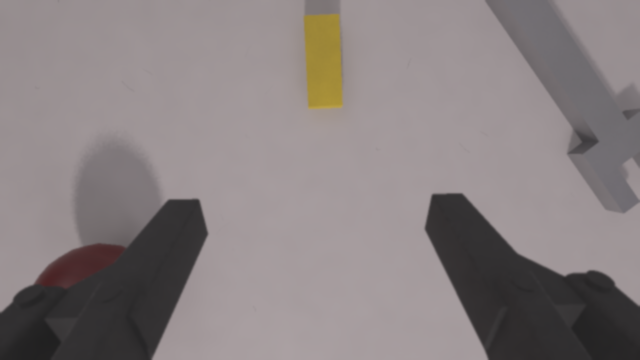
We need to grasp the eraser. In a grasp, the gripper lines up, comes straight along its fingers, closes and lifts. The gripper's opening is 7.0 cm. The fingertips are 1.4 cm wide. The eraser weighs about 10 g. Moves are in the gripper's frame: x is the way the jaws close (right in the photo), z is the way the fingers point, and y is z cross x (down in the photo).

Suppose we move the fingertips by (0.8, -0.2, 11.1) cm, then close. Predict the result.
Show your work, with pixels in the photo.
Open fingertips: (270, 104) and (382, 102)
Their height above the table: 0.6 cm
Way in: clear.
The fingers overlap it by 0.6 cm from their tips.
Width at the pads: 2.0 cm
Once gripped, the pads press on it head-on.
Weight: about 10 g
Center of mass: (323, 63)
The pads can hold that.
Answer: It's held firmly, and lifts cleanly.

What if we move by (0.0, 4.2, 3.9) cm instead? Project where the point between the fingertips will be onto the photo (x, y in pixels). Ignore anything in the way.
(316, 234)

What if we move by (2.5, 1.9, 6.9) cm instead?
(361, 164)

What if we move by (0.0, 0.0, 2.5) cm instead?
(315, 176)

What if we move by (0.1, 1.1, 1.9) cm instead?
(318, 207)

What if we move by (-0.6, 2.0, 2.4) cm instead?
(301, 218)

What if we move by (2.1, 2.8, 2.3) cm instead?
(366, 234)

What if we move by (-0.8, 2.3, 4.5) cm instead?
(299, 195)

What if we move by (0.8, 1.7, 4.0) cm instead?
(333, 190)
